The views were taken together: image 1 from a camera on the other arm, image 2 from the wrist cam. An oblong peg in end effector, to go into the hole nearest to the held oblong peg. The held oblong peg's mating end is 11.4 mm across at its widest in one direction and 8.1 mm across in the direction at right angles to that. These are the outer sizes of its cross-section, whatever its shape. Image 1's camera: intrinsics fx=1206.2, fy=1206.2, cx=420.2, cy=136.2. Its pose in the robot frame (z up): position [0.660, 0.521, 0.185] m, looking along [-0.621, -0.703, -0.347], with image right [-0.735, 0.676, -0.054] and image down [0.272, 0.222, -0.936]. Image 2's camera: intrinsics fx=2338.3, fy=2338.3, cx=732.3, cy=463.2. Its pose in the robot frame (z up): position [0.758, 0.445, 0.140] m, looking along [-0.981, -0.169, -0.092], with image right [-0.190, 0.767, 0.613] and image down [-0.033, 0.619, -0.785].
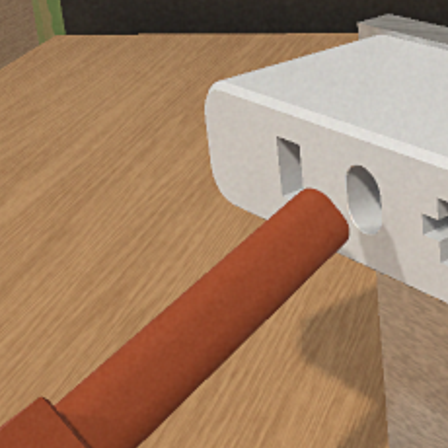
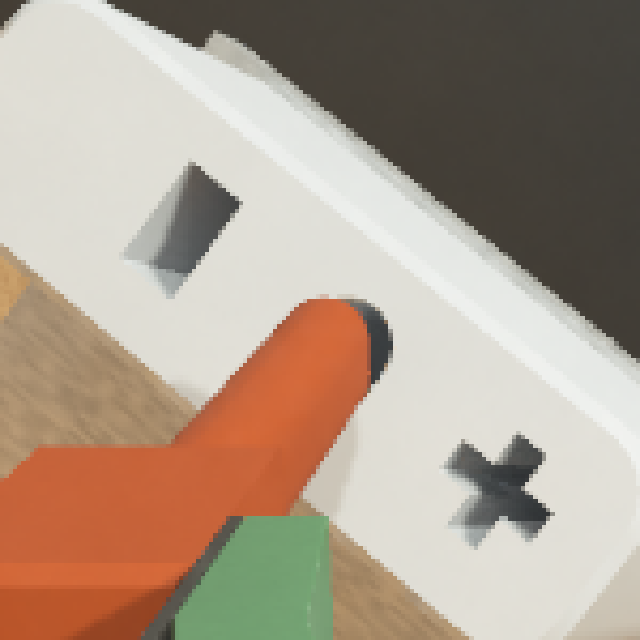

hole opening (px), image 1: (363, 200)
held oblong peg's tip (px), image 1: (322, 217)
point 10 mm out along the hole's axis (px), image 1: (317, 218)
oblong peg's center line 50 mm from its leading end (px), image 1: (123, 401)
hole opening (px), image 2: (336, 358)
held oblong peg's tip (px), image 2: (325, 356)
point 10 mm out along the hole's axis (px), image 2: (298, 350)
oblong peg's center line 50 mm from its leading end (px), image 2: (209, 507)
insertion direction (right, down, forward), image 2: [0.19, 0.03, 0.98]
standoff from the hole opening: 11.1 mm
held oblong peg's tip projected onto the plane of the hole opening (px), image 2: (366, 365)
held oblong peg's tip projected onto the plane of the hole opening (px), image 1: (373, 197)
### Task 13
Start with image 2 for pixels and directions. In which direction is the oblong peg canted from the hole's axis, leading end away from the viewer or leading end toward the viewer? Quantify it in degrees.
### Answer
away, 14.4°
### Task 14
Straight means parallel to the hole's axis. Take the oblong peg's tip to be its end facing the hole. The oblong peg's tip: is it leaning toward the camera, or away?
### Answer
away
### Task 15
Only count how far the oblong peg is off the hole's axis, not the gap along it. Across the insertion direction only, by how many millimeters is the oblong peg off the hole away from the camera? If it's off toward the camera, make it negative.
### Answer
-3.2 mm
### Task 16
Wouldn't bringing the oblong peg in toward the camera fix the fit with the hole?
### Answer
No
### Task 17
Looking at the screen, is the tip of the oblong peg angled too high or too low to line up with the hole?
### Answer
Too high
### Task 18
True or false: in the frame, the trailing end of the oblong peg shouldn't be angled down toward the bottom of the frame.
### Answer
True
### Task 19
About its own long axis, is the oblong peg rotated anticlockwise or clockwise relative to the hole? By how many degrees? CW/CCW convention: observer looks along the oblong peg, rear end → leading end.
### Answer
anticlockwise, 37.0°
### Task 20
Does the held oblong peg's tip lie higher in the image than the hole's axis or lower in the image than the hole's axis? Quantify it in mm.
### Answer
0.0 mm
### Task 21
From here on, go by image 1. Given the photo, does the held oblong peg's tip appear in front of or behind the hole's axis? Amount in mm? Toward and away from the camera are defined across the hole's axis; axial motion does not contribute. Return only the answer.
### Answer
in front, 3.2 mm
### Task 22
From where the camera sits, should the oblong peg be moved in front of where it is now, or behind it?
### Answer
behind
